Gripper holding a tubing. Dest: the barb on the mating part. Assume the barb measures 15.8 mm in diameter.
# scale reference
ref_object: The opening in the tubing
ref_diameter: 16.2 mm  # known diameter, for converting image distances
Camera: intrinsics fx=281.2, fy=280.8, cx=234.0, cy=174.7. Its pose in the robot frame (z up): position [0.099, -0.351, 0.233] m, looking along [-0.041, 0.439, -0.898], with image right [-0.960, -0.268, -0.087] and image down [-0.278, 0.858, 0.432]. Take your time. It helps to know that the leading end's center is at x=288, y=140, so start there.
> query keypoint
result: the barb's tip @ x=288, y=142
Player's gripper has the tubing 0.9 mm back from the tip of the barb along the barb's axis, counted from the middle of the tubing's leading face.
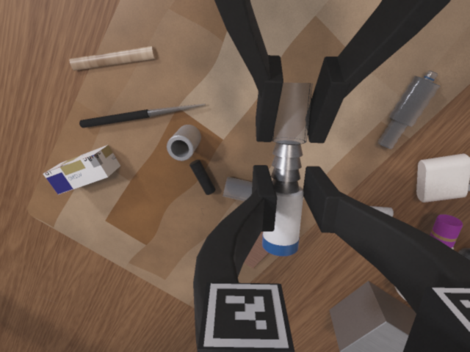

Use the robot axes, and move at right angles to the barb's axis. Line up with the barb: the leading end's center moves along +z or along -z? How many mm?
Can't tell exactly from this view: somewhere between 3 mm -z and 7 mm +z. I'd look again from closer, or from another side.

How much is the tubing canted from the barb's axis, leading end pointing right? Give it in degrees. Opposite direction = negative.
0

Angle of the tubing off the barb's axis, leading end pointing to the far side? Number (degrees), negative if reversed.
0

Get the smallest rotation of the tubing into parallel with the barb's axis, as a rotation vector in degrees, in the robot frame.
[0, 0, 0]

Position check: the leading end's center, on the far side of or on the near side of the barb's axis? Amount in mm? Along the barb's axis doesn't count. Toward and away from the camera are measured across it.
Hard to tell from this view: somewhere between 3 mm to the near side and 8 mm to the far side. I'd look again from closer, or from another side.

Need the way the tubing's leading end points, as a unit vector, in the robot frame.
[-0.26, 0.96, 0.13]

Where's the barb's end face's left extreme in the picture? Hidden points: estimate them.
x=276, y=141

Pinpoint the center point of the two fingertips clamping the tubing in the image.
x=288, y=130

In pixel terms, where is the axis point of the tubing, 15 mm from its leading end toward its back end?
x=291, y=111

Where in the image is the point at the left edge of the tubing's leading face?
x=270, y=139

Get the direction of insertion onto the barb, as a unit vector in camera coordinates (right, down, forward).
[-0.02, 0.95, 0.32]

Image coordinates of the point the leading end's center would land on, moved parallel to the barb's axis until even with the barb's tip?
x=288, y=142

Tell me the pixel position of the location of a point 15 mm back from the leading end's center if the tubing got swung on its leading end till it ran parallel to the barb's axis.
x=291, y=111
